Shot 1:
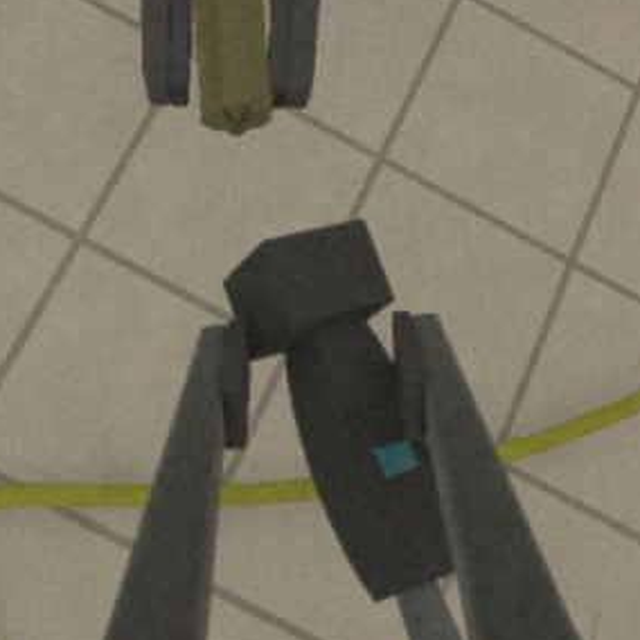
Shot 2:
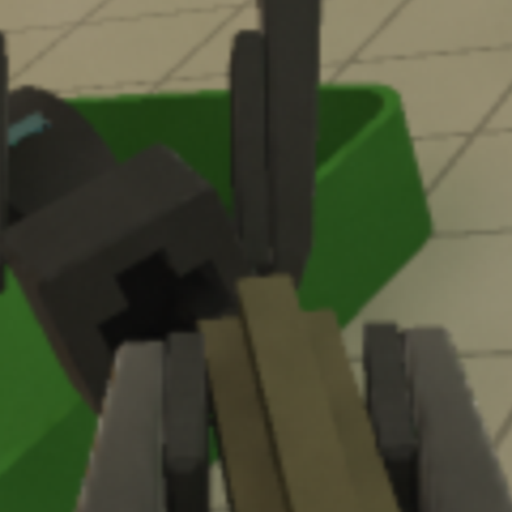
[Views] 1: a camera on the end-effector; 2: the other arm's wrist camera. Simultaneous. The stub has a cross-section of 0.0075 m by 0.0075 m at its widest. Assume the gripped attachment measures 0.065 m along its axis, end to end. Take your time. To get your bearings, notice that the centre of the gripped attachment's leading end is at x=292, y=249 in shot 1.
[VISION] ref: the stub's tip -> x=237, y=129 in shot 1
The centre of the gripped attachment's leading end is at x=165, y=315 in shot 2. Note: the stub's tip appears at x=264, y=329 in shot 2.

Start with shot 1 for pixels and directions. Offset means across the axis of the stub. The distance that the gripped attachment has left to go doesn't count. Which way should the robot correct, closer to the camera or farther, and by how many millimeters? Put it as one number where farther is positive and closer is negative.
-4 mm
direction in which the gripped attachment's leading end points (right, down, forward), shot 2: [0.37, 0.25, -0.90]
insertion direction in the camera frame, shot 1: [-0.08, -0.93, 0.35]
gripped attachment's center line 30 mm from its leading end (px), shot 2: x=27, y=171

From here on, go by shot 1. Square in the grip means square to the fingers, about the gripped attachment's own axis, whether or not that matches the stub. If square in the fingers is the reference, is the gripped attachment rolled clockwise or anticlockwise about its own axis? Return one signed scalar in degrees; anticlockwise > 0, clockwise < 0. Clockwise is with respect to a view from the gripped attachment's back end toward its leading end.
-25
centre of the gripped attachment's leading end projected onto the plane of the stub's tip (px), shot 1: x=283, y=139

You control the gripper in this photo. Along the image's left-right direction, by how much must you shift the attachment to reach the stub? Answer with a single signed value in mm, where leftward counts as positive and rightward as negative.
+5 mm

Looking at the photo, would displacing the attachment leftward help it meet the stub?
Yes
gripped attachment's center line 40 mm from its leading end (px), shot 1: x=432, y=634
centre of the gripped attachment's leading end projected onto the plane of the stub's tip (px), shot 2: x=180, y=399

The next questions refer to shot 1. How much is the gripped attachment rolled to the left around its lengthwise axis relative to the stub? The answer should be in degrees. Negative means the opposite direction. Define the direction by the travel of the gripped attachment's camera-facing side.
-21

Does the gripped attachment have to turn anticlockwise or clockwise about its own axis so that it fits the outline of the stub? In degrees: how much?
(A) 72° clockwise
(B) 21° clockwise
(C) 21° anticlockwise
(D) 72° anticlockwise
C
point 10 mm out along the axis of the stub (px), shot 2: x=247, y=264

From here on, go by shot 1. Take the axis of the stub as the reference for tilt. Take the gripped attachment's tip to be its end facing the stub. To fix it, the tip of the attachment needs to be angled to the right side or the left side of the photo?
It needs to be angled to the right side.

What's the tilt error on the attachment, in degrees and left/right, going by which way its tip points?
15° left
